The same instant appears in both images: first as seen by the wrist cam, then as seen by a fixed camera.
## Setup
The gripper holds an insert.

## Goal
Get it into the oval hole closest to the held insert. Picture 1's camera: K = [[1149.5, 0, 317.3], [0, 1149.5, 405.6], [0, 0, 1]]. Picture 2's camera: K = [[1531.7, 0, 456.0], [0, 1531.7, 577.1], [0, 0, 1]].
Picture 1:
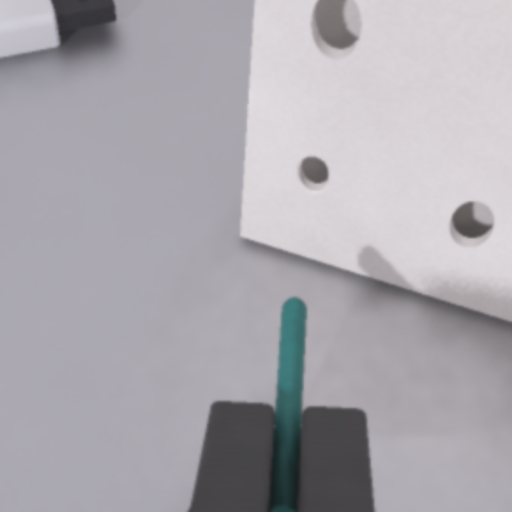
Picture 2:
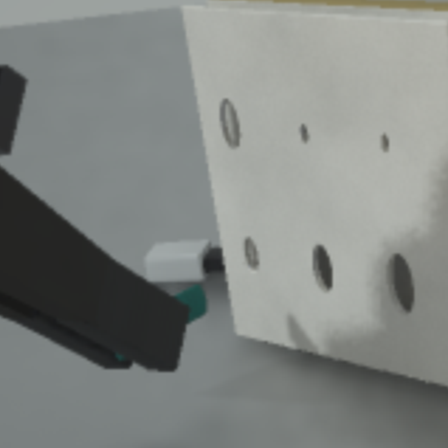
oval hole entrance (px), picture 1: [313, 175]
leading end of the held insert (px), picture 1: [294, 310]
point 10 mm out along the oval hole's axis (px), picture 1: [294, 223]
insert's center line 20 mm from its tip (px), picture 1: [287, 422]
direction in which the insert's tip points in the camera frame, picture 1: [0.04, -0.89, 0.46]
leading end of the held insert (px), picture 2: [200, 299]
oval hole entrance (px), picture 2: [250, 254]
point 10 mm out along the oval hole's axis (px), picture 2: [222, 265]
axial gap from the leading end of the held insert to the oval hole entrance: 22.6 mm
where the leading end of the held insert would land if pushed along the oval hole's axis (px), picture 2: [264, 273]
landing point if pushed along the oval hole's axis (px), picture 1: [335, 199]

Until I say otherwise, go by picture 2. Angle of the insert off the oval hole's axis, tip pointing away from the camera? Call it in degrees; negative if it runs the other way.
+15

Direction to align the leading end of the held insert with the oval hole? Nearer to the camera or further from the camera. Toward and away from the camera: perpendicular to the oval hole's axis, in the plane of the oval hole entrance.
further

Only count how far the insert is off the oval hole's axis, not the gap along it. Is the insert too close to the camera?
Yes.

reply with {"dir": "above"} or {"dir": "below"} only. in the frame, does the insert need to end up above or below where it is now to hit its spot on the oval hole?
{"dir": "above"}

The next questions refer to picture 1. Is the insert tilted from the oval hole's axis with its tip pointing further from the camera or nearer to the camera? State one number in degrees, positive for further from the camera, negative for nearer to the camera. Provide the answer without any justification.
+4

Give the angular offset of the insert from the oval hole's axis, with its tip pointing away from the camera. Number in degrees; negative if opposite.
+4
